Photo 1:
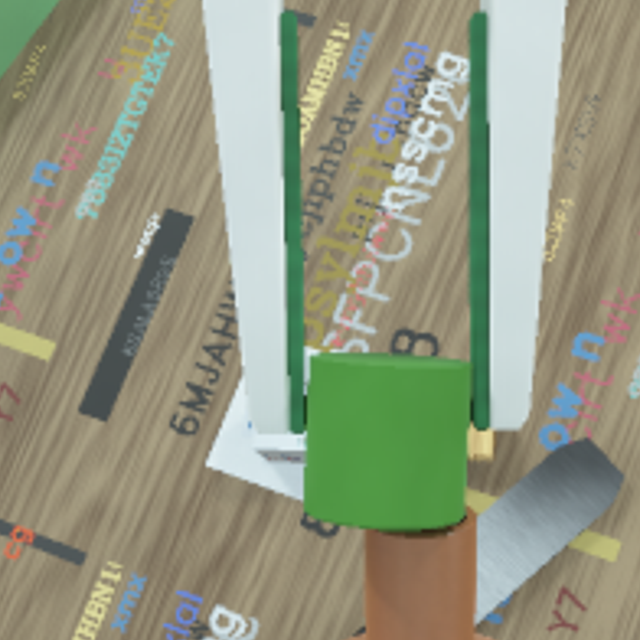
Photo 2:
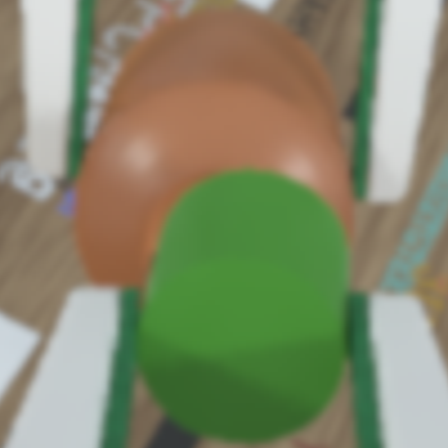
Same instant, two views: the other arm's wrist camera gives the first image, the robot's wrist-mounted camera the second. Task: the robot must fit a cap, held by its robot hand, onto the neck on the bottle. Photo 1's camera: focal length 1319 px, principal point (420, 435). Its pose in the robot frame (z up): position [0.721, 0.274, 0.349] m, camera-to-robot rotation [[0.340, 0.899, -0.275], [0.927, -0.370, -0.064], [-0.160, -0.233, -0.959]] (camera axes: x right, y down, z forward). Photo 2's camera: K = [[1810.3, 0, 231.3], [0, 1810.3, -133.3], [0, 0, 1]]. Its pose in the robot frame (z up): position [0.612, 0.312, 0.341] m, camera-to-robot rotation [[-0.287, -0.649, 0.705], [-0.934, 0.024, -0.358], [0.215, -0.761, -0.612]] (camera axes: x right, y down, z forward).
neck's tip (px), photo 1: (420, 514)
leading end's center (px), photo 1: (383, 514)
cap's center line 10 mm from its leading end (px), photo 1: (388, 407)
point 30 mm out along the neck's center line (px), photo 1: (420, 202)
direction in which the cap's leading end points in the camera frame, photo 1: [-0.05, 0.99, 0.13]
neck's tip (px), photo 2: (207, 288)
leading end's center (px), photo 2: (254, 254)
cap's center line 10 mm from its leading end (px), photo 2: (245, 320)
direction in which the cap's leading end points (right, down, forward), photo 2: [0.08, -0.29, 0.96]
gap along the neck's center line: 0.002 m
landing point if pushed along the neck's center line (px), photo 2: (254, 247)
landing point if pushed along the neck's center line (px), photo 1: (383, 529)

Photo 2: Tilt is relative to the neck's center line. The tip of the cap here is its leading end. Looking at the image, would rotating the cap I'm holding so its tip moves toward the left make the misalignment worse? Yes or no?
No

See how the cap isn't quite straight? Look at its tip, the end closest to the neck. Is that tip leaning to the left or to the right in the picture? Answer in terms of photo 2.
Right

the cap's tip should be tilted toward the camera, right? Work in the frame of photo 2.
no

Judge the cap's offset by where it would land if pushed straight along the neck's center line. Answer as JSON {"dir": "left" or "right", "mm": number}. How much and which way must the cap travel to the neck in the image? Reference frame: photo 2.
{"dir": "left", "mm": 4}

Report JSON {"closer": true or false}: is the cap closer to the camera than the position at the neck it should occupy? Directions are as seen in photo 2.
{"closer": true}

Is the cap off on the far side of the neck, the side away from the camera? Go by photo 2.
No

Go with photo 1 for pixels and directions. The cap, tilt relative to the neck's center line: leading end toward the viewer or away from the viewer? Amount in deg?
toward, 10°

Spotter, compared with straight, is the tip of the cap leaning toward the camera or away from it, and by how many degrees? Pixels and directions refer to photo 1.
Toward the camera, 10°

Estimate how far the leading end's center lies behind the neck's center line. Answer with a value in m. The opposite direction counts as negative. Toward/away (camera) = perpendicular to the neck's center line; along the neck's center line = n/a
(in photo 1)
-0.004
